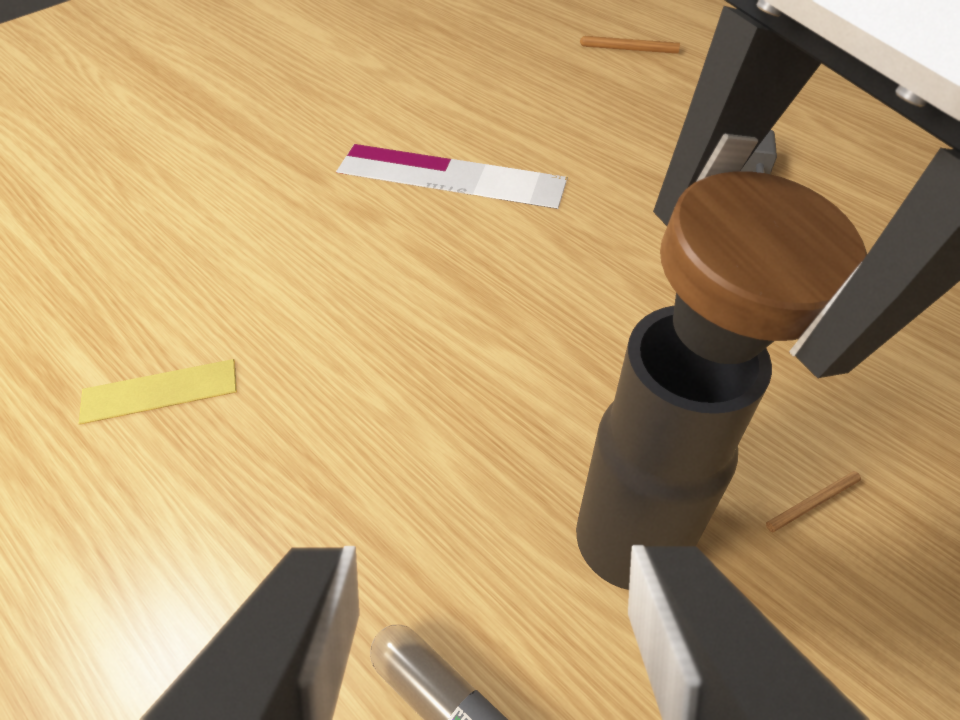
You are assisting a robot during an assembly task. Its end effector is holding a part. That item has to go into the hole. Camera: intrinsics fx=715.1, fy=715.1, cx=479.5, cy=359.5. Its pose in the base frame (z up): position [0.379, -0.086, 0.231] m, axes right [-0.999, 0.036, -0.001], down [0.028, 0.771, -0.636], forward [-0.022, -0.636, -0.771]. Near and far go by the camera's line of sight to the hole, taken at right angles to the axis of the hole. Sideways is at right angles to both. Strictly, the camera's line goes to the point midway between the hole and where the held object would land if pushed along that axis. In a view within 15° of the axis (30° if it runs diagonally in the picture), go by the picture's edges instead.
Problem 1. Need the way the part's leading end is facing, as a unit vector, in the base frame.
[0.08, -0.06, -0.99]

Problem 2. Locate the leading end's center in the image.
(718, 327)

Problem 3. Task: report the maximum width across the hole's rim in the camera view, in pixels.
121 px

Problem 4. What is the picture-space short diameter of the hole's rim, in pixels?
86 px

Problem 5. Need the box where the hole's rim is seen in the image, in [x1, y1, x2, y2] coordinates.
[640, 313, 758, 402]

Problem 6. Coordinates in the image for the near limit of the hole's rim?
(683, 397)

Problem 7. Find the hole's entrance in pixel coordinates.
(699, 355)

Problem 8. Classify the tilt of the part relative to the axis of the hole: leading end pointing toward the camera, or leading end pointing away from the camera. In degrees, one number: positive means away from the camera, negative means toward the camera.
1

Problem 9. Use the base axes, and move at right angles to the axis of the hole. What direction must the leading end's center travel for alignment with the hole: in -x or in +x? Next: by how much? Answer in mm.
+x, 3 mm

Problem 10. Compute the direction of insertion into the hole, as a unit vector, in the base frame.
[0.00, 0.00, -1.00]

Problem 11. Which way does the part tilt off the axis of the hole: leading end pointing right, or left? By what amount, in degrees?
left, 6°

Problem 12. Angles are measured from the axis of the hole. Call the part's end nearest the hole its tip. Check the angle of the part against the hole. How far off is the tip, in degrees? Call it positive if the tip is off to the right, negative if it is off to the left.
-6°

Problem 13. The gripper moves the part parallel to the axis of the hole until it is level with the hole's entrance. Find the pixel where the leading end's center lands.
(709, 350)

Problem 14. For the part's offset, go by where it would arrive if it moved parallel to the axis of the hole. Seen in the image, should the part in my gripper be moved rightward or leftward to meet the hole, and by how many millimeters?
Leftward, 2 mm

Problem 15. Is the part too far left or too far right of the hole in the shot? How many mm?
Right, 2 mm

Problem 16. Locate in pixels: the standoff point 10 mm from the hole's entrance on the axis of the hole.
(708, 330)

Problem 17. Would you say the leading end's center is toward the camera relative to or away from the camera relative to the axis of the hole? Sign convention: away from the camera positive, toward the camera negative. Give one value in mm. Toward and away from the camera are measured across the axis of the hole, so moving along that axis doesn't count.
3

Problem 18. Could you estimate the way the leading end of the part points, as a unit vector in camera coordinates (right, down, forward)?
[-0.08, 0.59, 0.80]
